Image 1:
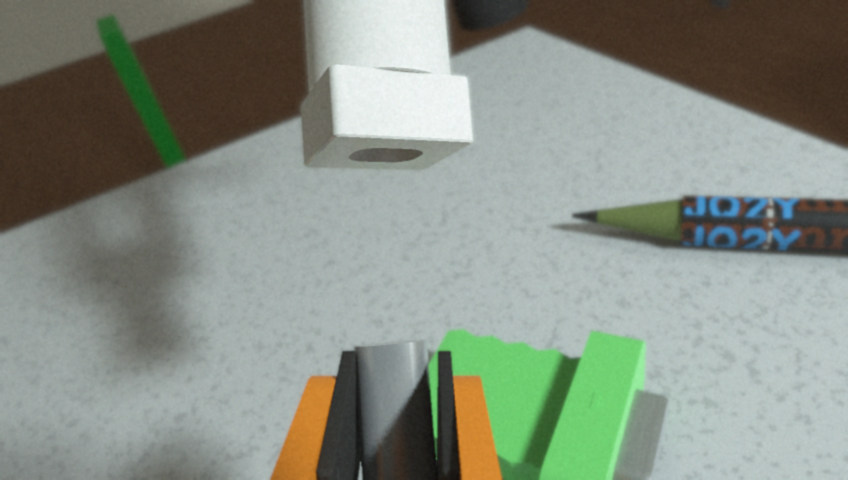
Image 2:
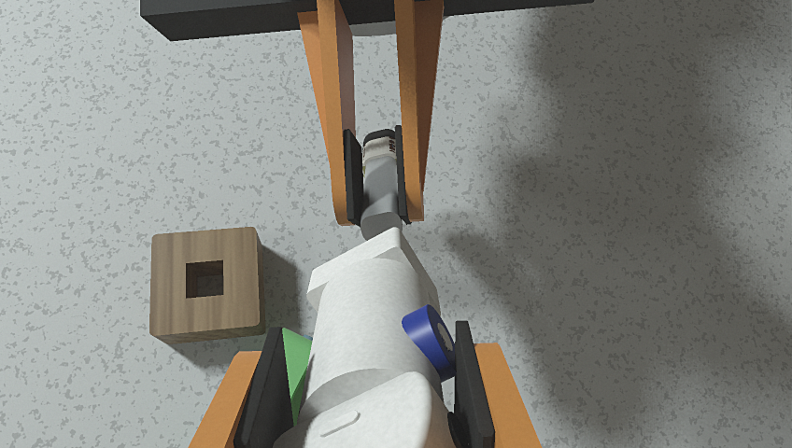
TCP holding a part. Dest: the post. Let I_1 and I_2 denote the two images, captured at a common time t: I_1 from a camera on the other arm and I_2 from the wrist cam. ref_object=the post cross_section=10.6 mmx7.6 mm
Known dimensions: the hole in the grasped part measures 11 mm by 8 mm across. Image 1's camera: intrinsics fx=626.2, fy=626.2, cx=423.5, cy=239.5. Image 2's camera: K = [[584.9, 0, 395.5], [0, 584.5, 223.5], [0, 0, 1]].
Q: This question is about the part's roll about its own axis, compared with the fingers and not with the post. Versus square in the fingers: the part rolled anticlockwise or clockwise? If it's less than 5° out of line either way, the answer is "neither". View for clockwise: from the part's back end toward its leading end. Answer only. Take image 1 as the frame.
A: anticlockwise
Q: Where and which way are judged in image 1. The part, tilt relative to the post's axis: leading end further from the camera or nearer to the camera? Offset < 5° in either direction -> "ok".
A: ok
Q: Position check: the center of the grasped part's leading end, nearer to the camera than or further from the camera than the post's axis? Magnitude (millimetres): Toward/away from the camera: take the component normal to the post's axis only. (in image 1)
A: further, 0.2 mm
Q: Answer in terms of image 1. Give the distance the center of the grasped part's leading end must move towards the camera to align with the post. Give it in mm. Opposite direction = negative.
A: 0.2
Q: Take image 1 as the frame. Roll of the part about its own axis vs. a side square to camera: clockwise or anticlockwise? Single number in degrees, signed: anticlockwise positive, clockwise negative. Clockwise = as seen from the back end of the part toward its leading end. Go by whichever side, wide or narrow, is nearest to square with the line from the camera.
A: 22
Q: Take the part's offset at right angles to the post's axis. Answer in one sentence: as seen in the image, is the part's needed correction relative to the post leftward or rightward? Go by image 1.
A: Its needed correction is leftward.
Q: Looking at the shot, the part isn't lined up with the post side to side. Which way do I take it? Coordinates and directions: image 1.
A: Left
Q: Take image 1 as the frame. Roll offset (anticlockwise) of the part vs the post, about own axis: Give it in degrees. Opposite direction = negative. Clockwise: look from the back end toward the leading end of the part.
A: 16
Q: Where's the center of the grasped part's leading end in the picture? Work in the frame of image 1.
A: [385, 155]
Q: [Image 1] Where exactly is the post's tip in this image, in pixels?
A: [390, 343]
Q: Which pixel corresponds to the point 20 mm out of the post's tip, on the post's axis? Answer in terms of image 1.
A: [380, 207]
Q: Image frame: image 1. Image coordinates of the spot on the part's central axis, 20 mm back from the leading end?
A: [376, 28]
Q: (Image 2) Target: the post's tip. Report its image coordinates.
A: [381, 227]
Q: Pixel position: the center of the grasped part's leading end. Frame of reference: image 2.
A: [375, 281]
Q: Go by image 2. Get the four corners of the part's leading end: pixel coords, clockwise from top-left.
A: [309, 270], [397, 224], [439, 291], [354, 334]
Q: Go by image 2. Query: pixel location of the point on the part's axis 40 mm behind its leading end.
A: [371, 410]
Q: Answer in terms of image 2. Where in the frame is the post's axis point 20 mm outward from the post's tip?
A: [381, 262]
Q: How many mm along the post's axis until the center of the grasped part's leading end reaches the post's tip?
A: 27.8 mm
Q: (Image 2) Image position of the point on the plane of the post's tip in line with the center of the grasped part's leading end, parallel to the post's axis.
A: [376, 229]
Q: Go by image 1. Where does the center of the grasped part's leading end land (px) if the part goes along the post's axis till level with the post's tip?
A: [399, 342]
